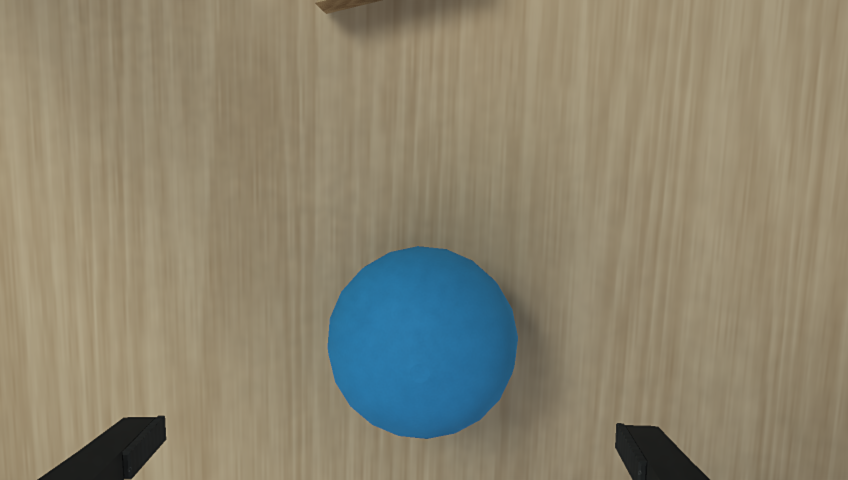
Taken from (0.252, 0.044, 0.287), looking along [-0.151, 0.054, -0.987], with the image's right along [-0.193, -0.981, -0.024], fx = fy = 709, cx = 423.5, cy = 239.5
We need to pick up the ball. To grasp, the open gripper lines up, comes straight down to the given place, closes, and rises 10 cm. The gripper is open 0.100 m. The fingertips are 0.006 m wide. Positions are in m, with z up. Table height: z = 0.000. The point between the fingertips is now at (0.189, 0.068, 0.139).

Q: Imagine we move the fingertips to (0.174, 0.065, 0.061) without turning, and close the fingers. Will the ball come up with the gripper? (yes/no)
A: no
